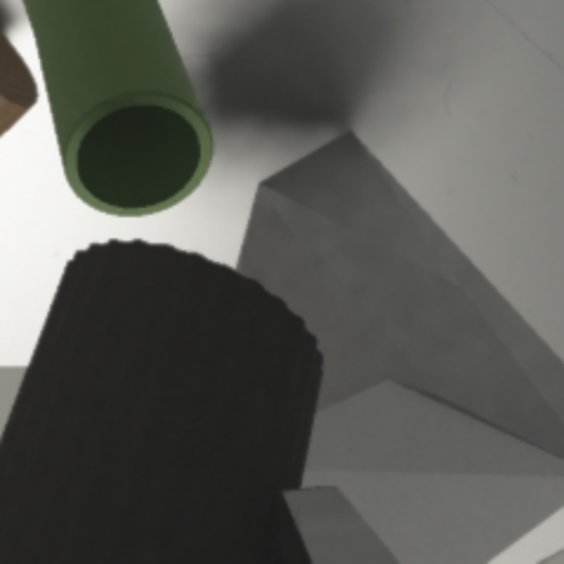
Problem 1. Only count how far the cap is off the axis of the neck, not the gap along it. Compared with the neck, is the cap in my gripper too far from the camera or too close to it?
It's too far from the camera.

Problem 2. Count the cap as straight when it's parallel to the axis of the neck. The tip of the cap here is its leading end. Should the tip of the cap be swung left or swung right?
It should be swung left.

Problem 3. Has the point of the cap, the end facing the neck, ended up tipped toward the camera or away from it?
Toward the camera
